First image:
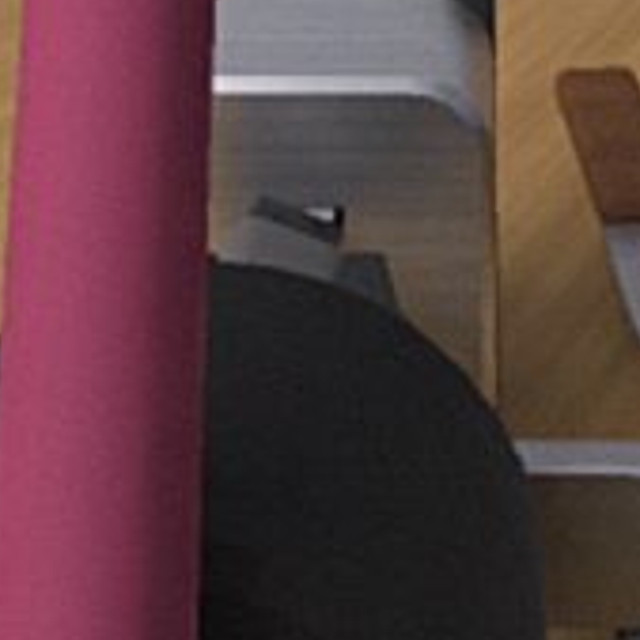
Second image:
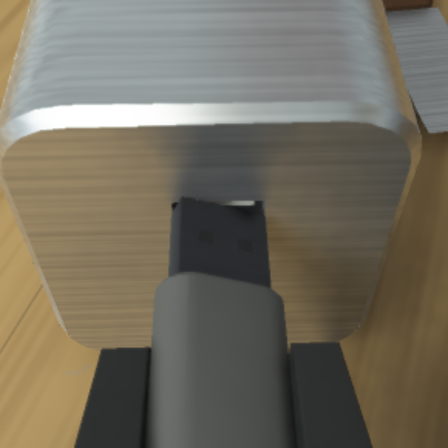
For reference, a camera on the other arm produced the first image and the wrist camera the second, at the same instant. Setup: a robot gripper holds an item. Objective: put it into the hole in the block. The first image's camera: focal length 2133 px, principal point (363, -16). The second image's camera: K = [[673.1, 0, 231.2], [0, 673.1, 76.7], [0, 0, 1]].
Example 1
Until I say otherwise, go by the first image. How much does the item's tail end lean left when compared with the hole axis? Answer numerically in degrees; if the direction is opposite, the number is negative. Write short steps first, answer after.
Tip at (296, 224)
10 mm back along its center line: (288, 252)
If it were straight, that would be at (289, 258)
The difference has a component of 1.6 px left
At about 7.91 px/mm, that's 1.6 / 7.91 = 0.2 mm
Its tail end leans asin(0.2 / 10) = 1° that way, so its tip points right
Answer: 1
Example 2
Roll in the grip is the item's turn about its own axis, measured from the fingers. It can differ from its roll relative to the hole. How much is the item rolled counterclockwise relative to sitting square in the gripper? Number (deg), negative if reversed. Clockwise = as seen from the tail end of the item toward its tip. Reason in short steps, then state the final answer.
Across its tip, its midline runs from (253, 208) to (338, 240)
Square in the fingers, that would run from (250, 224) to (341, 224)
So it's rolled about 22° clockwise
Answer: -22
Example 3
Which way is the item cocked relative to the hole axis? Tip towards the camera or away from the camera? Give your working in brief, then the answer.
Tip at (296, 224)
10 mm back along its center line: (288, 252)
If it were straight, that would be at (289, 258)
The difference has a component of 6.2 px towards the camera
At about 7.1 px/mm, that's 6.2 / 7.1 = 0.9 mm
Its tail end leans asin(0.9 / 10) = 5° that way, so its tip points away from the camera
Answer: away
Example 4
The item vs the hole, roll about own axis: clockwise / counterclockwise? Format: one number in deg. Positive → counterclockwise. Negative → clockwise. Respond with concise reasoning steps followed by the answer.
Across its tip, its midline runs from (253, 208) to (338, 240)
Matched to the hole, that would run from (250, 224) to (341, 224)
So it's rolled about 22° clockwise
Answer: -22
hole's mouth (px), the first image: (296, 223)
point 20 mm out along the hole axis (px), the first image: (282, 294)
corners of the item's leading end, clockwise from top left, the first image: (259, 192), (345, 225), (332, 255), (247, 223)
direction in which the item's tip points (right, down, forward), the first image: [0.06, -0.24, 0.97]
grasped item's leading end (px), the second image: (218, 214)
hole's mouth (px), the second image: (218, 211)
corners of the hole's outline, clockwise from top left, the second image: (171, 202), (265, 200), (264, 220), (173, 222)
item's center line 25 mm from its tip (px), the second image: (221, 406)
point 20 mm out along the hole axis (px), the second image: (221, 363)
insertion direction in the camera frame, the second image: [-0.03, -0.72, 0.69]
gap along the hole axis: 0.5 mm
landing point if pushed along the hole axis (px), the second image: (218, 211)
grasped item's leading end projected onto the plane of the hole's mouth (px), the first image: (296, 222)
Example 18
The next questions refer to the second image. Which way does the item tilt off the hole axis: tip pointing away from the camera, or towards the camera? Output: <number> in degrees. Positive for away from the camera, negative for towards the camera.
5
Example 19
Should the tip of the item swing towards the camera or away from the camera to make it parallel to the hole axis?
towards
